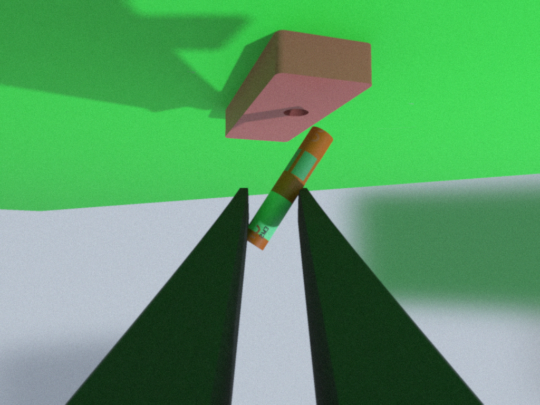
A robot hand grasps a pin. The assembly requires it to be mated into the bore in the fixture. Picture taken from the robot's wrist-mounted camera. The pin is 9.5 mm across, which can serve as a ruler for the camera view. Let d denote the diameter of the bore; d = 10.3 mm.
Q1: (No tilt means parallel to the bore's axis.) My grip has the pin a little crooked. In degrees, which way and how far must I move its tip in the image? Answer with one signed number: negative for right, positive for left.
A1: 32°
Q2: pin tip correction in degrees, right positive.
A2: -32
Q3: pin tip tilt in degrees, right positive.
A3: 32
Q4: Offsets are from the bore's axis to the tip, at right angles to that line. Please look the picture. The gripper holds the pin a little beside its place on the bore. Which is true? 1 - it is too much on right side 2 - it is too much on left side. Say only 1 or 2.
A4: 1
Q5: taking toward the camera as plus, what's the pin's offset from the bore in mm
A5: +11.2 mm
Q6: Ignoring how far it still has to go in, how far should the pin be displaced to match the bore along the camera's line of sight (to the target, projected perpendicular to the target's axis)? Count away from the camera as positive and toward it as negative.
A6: +11.2 mm
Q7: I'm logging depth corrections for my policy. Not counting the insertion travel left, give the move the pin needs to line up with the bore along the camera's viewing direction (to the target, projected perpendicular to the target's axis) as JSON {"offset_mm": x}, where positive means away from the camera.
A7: {"offset_mm": 11.2}
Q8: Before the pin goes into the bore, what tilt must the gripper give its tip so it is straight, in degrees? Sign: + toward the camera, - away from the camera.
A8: +6°
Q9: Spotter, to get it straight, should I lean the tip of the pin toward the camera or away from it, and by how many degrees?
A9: Toward the camera, 6°
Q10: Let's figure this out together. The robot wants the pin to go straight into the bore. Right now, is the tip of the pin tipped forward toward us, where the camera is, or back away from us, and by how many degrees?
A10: Back away from us, 6 degrees.
